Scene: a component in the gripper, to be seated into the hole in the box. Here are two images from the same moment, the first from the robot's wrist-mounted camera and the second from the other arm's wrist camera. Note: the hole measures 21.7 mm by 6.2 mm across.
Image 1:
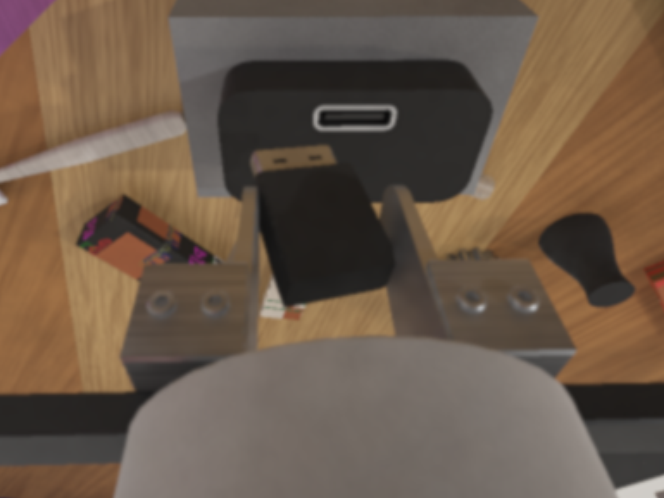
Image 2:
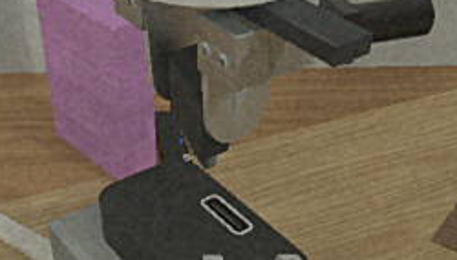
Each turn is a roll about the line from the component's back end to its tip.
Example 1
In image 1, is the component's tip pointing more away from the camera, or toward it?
away

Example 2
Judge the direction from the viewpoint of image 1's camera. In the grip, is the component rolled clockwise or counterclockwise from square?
clockwise

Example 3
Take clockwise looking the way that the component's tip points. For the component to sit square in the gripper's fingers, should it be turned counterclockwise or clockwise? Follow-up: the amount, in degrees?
counterclockwise, 10 deg

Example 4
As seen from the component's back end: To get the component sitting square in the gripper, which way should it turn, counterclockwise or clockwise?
counterclockwise
